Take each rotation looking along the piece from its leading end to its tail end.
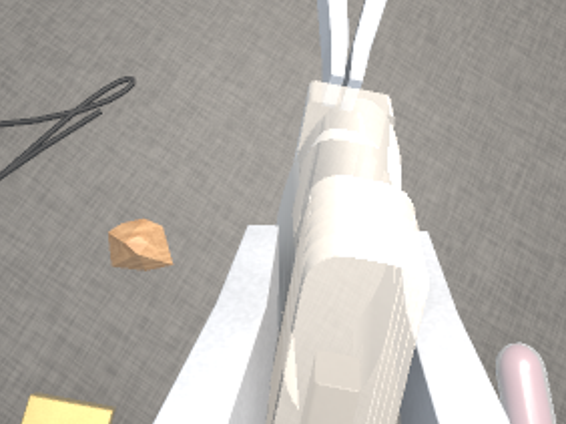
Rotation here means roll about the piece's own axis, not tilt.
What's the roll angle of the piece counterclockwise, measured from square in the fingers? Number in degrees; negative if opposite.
10
